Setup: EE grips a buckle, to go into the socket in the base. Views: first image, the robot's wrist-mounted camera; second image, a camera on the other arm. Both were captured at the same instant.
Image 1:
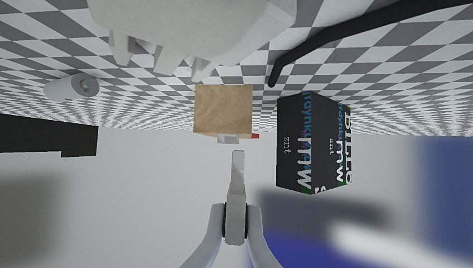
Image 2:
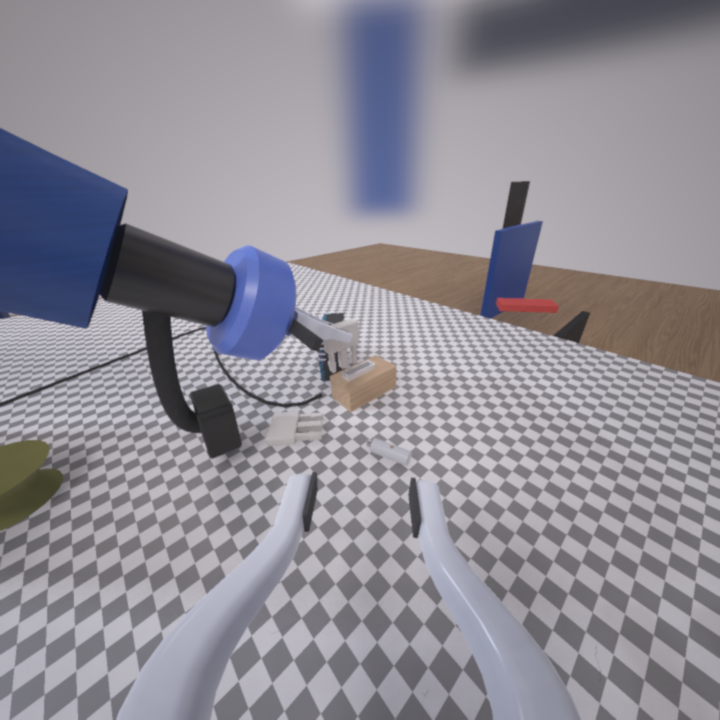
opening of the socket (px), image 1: (229, 143)
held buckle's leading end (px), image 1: (238, 150)
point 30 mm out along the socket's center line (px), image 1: (228, 190)
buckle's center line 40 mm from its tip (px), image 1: (235, 221)
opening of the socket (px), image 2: (358, 368)
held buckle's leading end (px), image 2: (343, 366)
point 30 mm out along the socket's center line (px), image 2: (357, 340)
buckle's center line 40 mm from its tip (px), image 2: (340, 328)
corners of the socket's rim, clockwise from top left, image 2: (344, 372), (368, 361), (372, 363), (348, 375)
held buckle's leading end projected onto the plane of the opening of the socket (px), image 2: (343, 370)
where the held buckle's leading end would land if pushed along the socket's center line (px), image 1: (238, 143)
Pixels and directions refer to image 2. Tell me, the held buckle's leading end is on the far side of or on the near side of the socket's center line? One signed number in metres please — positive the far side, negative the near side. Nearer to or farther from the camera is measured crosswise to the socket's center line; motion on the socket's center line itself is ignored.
-0.002
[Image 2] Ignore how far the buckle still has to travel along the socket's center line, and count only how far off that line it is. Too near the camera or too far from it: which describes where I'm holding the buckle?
Too near the camera.
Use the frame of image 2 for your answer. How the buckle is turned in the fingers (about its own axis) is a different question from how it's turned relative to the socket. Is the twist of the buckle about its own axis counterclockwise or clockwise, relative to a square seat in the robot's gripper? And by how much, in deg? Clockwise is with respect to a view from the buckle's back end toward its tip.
0 degrees
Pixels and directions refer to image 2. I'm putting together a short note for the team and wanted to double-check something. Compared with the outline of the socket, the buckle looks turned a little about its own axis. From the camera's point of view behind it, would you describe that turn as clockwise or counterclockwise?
Clockwise
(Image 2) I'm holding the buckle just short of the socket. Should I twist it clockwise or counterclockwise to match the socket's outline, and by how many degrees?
Counterclockwise, 4 degrees.
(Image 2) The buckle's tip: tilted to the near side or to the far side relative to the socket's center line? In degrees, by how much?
far side, 1 degree
